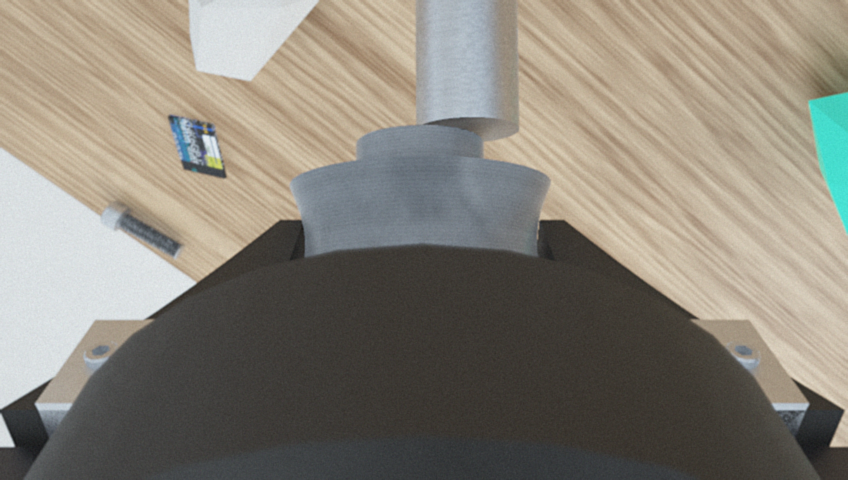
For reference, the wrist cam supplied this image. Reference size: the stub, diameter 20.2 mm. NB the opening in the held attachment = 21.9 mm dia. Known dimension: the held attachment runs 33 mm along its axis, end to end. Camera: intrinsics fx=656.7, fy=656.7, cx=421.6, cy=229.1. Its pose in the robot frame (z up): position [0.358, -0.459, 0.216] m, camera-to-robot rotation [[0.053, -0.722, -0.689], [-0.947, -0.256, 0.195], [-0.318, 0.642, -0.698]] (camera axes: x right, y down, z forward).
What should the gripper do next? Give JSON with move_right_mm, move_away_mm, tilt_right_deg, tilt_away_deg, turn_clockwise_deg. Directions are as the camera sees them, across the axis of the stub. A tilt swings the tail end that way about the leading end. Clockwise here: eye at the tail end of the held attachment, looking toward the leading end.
{"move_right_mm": 9.5, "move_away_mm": -3.5, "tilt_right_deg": -1, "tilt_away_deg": 3, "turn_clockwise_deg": 0}
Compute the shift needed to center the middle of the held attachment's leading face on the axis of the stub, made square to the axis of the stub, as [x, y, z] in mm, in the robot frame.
[3.5, -9.5, -0.6]
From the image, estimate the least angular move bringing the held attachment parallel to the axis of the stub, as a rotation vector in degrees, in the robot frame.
[0, -3, -1]
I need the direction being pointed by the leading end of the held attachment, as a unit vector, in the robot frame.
[0.61, 0.29, -0.74]
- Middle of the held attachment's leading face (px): [419, 143]
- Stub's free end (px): [467, 130]
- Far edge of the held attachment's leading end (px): [422, 159]
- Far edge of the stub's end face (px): [465, 142]
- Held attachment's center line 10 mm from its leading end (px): [420, 192]
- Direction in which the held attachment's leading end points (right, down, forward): [-0.01, -0.99, 0.15]
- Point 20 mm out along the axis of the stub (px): [468, 232]
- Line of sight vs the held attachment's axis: 74°
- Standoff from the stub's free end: 1.6 mm
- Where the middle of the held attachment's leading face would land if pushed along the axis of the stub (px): [419, 135]
